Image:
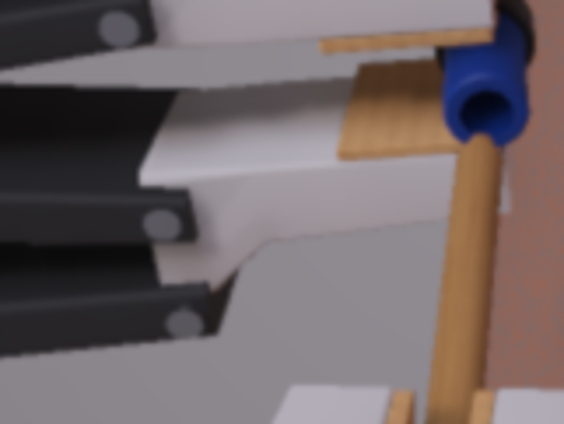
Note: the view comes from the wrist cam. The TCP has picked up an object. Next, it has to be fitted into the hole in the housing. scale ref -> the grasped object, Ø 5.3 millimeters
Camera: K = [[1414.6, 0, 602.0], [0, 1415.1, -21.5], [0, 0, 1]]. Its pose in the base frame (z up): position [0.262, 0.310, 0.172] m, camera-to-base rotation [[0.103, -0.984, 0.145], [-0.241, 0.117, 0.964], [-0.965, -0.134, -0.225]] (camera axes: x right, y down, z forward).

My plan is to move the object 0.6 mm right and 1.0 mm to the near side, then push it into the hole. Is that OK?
No. That move goes the wrong way. Tilt the object's rear end 5° right and 17° to the near side, pivoting on its tip. Move the object 0.6 mm right and 1.0 mm to the far side. Then guide it straight in.
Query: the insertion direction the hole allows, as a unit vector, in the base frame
[0.52, 0.85, -0.07]
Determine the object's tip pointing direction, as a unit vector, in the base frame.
[0.76, 0.65, -0.09]
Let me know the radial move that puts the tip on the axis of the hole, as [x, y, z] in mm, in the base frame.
[-0.8, 0.4, -0.8]
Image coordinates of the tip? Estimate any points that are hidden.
(481, 140)
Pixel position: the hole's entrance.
(486, 113)
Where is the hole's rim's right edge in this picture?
(514, 113)
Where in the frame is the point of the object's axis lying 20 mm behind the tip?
(466, 287)
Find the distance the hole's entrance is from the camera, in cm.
16.7 cm
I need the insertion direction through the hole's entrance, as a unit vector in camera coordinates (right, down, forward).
[-0.09, -0.40, 0.91]
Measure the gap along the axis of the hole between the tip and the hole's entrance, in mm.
7.9 mm
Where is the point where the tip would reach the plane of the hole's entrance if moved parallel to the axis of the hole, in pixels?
(481, 106)
